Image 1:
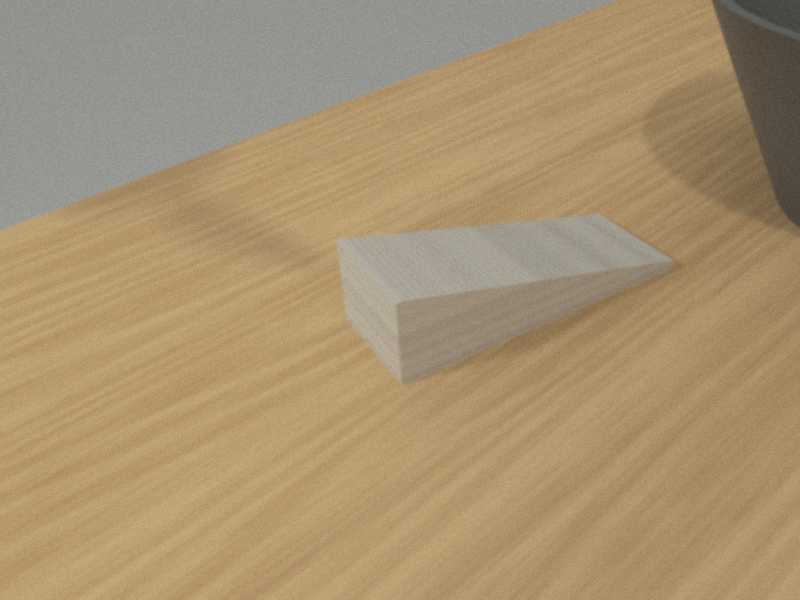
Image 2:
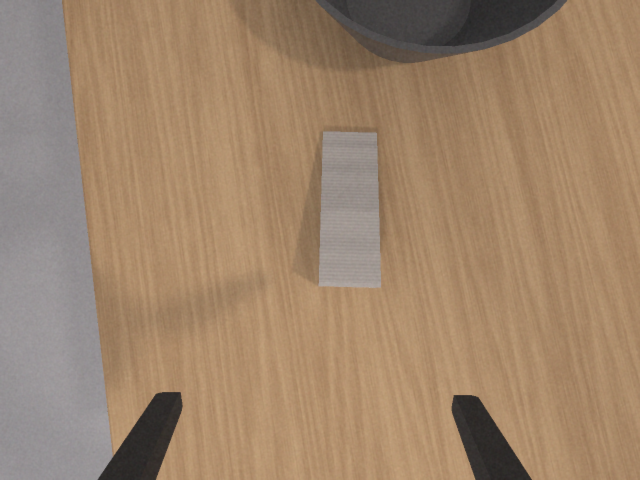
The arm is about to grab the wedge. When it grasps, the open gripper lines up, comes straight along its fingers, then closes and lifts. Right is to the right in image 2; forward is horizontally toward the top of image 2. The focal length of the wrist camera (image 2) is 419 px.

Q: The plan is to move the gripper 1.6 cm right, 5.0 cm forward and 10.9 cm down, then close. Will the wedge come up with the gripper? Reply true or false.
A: true

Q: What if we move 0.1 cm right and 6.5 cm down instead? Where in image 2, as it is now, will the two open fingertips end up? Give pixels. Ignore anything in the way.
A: (231, 361) and (406, 362)

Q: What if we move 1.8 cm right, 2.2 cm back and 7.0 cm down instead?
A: (270, 409) and (444, 411)
